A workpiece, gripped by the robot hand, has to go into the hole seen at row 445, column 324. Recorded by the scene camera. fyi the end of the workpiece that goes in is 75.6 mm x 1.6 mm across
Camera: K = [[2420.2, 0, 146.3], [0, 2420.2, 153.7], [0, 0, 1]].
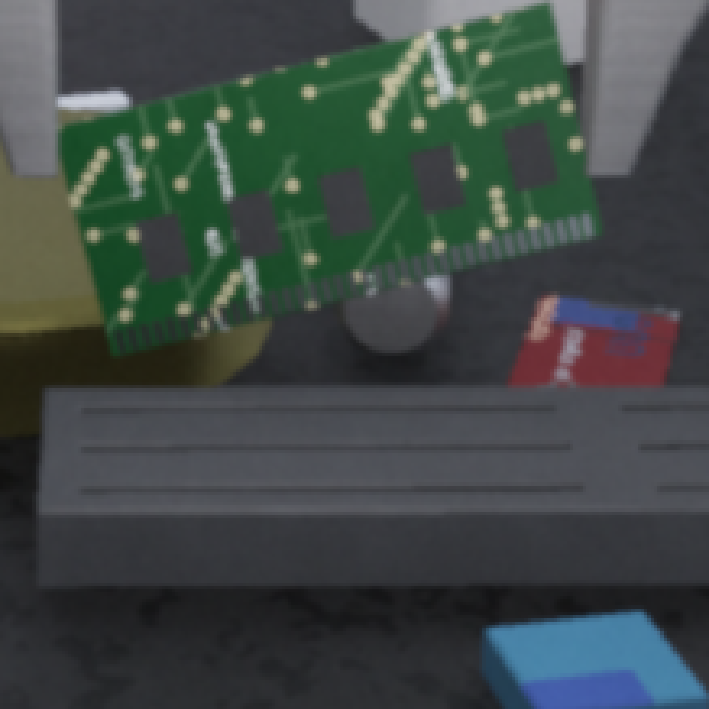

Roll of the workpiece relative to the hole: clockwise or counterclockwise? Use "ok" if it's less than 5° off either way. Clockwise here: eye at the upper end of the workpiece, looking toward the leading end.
ok

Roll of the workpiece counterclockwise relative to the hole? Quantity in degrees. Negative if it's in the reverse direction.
0

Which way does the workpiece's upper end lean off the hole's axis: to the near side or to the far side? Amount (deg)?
Far side, 7°

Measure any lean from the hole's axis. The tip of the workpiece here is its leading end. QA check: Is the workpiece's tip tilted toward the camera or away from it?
The tip is tilted 7° toward the camera.

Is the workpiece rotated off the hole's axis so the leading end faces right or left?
Right

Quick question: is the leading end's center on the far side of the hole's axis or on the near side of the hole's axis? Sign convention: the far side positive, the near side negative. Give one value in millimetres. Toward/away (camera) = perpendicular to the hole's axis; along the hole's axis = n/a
-4.9

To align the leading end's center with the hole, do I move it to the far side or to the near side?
Far side

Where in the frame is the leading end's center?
[356, 295]

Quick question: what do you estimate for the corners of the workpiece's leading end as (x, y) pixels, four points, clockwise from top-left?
[123, 351], [591, 236], [593, 238], [123, 354]

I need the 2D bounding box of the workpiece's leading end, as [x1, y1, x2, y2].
[123, 236, 593, 354]

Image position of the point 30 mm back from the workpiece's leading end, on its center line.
[309, 106]

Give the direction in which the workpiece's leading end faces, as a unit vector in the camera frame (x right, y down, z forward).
[0.25, 0.95, 0.20]

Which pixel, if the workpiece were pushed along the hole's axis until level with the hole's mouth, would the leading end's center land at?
[350, 461]

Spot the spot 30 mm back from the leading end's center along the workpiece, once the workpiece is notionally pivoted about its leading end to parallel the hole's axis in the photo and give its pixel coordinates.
[363, 106]

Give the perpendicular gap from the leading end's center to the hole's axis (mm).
6.5 mm
